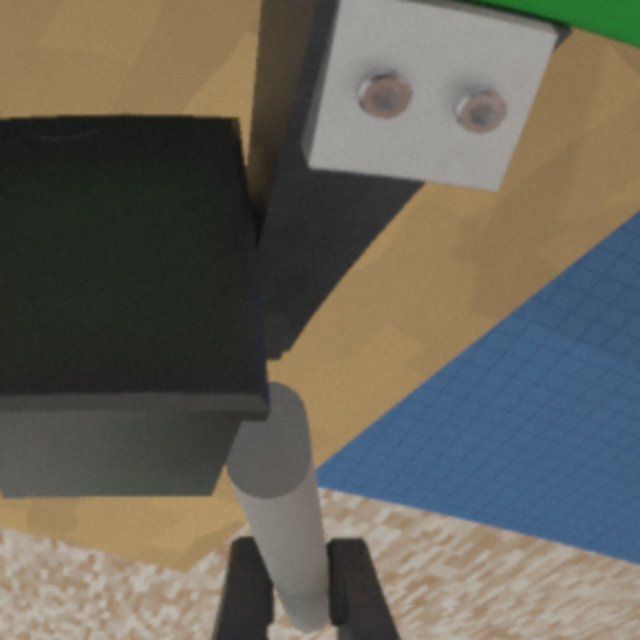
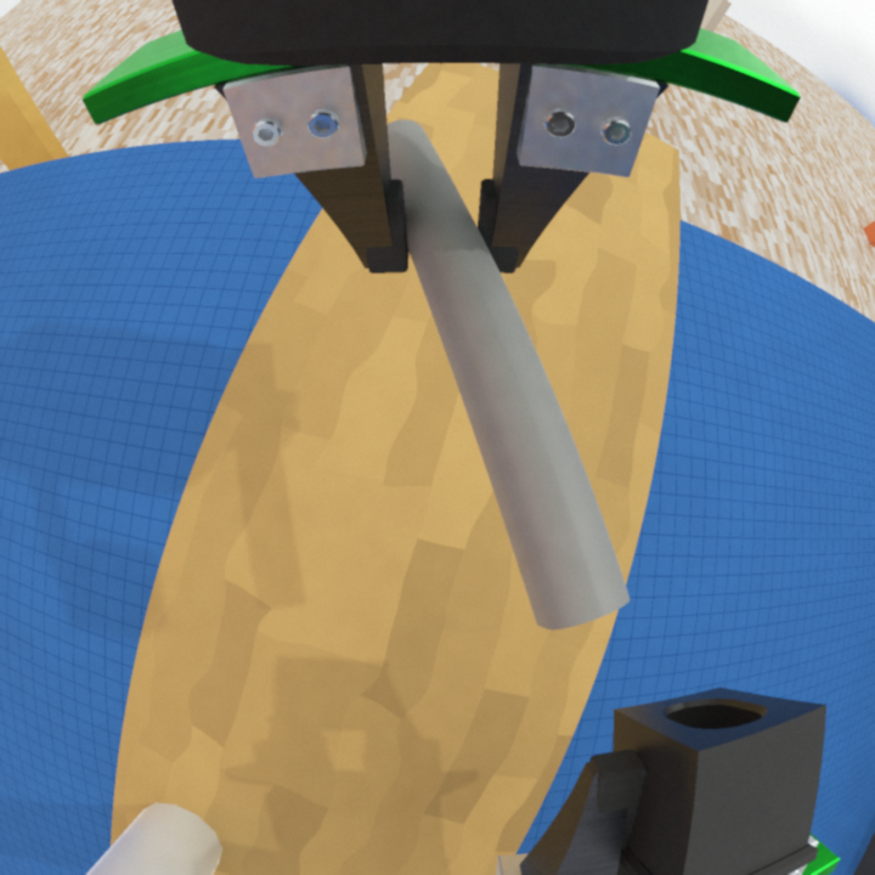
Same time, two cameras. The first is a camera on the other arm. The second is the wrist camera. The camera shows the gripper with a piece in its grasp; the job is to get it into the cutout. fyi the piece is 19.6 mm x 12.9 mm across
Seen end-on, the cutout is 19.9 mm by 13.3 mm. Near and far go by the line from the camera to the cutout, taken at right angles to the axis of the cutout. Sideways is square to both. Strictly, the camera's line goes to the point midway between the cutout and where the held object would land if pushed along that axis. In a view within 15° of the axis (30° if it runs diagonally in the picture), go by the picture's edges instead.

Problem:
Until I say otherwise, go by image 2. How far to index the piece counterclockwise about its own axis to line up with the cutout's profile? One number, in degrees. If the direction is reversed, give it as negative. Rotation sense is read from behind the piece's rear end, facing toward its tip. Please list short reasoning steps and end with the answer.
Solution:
Across its tip, its midline runs from (542, 627) to (617, 597)
Matched to the cutout, that would run from (542, 627) to (617, 597)
So it's rolled about 0°
Final answer: 0

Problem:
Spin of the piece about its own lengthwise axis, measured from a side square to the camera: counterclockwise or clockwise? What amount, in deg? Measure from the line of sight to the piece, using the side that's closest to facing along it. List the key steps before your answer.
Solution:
Across its tip, its midline runs from (542, 627) to (617, 597)
Square to the camera, that would run from (541, 625) to (620, 598)
So it's rolled about 16° counterclockwise
Final answer: 16° counterclockwise

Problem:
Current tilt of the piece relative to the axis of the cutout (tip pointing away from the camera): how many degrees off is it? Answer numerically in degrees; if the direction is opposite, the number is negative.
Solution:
10

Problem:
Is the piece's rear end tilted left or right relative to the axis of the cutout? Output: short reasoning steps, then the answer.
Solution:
Tip at (581, 612)
50 mm back along its center line: (480, 332)
If it were straight, that would be at (554, 332)
The difference has a component of 62.8 px left
At about 5.31 px/mm, that's 62.8 / 5.31 = 11.8 mm
Its rear end leans asin(11.8 / 50) = 14° that way, so its tip points right
Final answer: left

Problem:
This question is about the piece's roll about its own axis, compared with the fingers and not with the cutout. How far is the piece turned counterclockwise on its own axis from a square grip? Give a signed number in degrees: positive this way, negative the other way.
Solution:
0
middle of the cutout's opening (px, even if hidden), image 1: (106, 377)
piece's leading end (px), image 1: (266, 438)
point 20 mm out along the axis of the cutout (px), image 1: (106, 436)
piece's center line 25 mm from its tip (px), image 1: (281, 494)
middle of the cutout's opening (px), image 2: (712, 712)
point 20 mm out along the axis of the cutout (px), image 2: (710, 598)
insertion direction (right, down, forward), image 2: [0.00, 0.93, -0.37]
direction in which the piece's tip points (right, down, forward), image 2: [0.29, 0.91, -0.31]
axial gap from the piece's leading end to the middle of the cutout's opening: 20.4 mm
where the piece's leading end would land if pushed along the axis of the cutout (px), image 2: (581, 738)
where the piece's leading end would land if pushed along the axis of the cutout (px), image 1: (295, 379)

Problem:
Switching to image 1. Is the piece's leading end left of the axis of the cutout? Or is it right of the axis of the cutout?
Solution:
right
